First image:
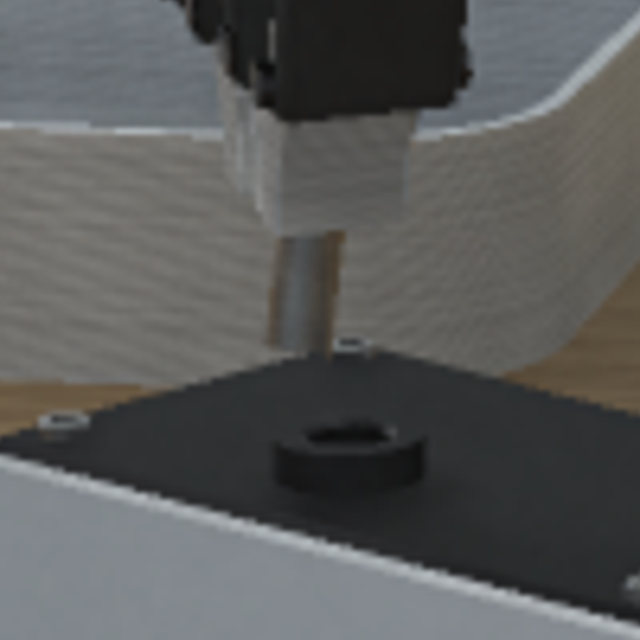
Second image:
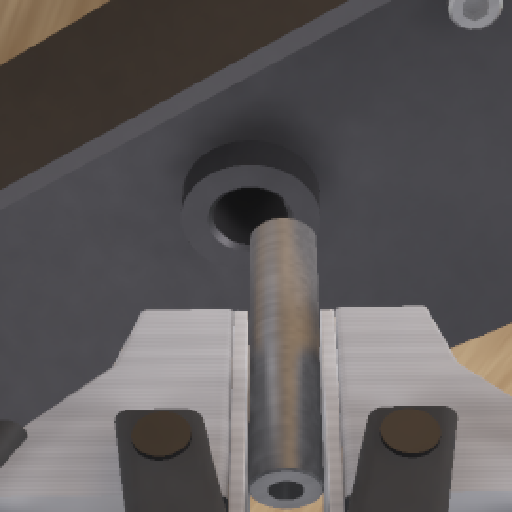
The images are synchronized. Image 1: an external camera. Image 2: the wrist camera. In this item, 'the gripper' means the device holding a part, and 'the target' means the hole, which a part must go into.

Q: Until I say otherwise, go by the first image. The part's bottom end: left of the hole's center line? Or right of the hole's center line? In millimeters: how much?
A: Left, 4.9 mm
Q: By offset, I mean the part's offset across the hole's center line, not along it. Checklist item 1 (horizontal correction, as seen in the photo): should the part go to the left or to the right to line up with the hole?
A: Right
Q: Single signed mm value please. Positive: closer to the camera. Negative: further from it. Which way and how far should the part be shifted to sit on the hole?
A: 2.5
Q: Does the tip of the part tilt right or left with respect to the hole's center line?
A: Left
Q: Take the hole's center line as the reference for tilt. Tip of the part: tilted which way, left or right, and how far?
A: 6.4° to the left
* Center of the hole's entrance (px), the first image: [349, 433]
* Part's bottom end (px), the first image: [297, 344]
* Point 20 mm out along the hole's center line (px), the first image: [350, 231]
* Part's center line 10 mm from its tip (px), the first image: [309, 243]
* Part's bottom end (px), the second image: [283, 240]
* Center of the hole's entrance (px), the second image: [250, 219]
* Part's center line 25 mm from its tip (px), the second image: [285, 458]
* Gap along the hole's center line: 8.3 mm
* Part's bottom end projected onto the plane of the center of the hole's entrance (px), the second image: [282, 187]
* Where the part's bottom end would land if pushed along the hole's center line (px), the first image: [297, 427]
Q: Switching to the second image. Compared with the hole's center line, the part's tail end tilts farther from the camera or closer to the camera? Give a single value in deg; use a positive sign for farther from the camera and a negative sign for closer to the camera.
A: 6.6
